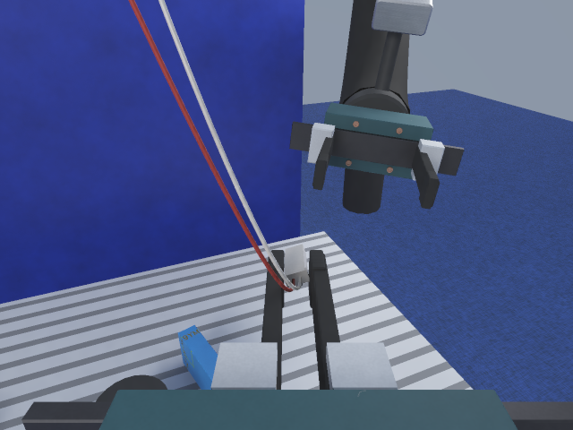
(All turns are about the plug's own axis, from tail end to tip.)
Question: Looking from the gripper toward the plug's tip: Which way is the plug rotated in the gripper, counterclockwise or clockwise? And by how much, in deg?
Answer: counterclockwise, 18°
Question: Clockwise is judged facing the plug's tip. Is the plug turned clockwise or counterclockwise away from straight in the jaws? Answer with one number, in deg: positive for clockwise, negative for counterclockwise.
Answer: 18
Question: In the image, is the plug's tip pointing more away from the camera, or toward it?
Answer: away
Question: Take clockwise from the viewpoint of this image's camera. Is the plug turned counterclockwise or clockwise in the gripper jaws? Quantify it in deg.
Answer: counterclockwise, 18°
